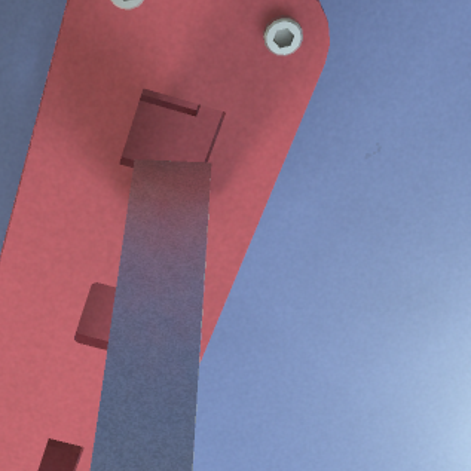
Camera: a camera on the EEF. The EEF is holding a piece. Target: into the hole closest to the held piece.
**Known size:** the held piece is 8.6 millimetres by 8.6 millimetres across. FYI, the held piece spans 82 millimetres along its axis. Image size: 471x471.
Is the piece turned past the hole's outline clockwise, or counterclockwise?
counterclockwise
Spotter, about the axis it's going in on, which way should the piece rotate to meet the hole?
Clockwise
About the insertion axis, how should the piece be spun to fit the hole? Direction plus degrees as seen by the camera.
CW 16°
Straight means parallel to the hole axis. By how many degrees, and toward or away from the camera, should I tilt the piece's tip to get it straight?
10 degrees, away from the camera.
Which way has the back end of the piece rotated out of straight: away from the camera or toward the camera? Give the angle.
Away from the camera, 10°
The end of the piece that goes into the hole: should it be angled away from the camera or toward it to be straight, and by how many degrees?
Away from the camera, 10°
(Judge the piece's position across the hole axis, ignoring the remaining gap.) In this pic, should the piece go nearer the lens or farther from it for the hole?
Nearer
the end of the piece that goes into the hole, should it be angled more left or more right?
left
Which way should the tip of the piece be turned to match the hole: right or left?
Left
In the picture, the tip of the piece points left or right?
right
